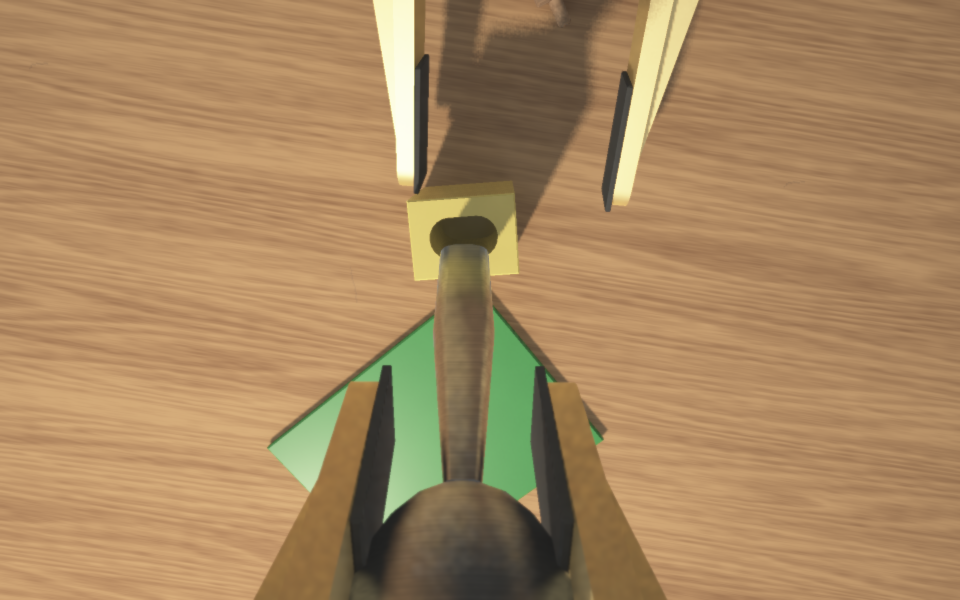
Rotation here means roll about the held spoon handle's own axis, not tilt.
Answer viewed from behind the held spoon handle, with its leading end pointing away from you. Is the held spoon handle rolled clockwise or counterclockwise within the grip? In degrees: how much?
0 degrees

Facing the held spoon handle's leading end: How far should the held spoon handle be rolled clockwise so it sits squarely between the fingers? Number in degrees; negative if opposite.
0
